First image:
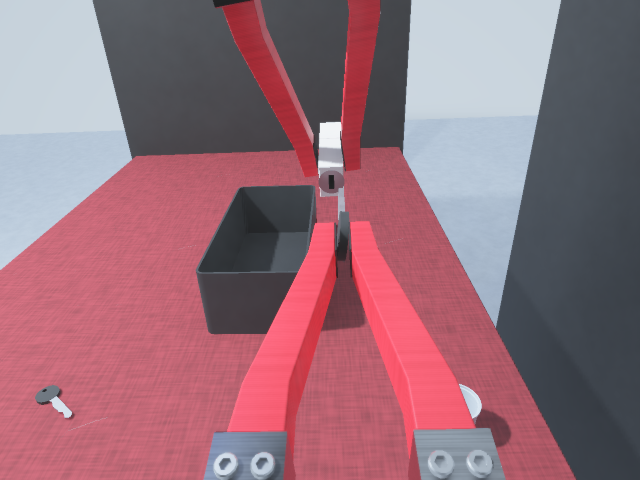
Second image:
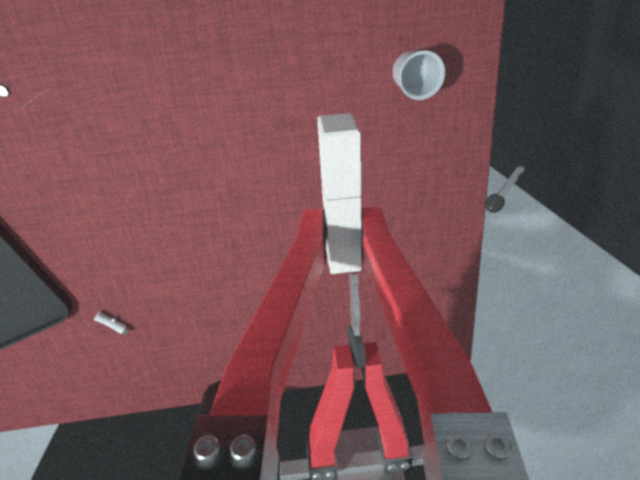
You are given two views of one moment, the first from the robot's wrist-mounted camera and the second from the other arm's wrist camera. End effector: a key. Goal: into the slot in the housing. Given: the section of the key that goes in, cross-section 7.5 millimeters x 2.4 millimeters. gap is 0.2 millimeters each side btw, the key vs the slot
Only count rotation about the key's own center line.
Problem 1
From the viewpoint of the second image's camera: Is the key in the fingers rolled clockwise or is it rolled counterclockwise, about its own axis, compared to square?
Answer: counterclockwise

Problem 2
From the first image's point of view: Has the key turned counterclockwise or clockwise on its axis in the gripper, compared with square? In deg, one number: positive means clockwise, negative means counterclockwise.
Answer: 7.2
